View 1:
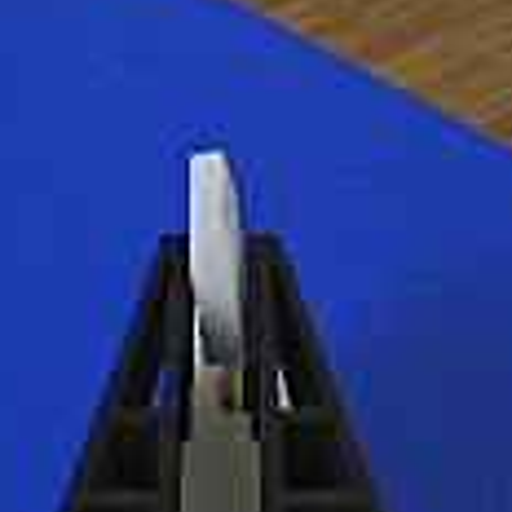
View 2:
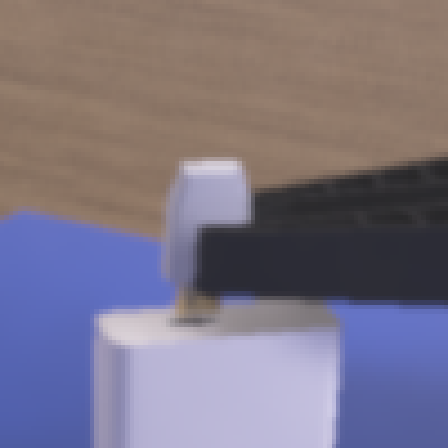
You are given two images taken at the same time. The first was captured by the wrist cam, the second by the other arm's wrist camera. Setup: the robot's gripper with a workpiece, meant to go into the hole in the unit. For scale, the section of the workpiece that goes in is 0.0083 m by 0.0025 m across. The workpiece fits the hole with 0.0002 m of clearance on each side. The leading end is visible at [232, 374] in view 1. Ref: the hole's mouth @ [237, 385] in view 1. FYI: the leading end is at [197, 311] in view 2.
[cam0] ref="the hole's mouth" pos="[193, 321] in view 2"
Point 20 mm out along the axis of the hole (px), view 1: [250, 245]
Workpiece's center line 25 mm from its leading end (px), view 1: [209, 194]
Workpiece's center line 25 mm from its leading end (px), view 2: [210, 179]
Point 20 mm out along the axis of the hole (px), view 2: [197, 209]
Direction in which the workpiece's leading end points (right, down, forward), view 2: [-0.10, 0.74, 0.67]
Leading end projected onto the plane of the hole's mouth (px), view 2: [196, 323]
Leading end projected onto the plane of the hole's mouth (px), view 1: [230, 387]
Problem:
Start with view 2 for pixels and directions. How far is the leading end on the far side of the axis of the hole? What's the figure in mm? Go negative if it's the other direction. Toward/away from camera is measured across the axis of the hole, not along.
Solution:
-0.6
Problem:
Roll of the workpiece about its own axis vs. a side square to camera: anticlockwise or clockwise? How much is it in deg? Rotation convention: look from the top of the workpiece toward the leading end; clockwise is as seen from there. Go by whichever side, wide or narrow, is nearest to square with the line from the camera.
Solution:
Can't tell exactly from this view: probably between 8.0° anticlockwise and 52.0° anticlockwise. I'd look again from closer, or from another side.
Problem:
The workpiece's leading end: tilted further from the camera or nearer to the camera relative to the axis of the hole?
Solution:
Further
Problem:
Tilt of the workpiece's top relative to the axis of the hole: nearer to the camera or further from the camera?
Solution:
Nearer
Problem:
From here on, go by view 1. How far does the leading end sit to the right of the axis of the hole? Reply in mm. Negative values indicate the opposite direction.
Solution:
-0.8
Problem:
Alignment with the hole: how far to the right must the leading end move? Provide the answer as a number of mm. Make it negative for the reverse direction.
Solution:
+0.8
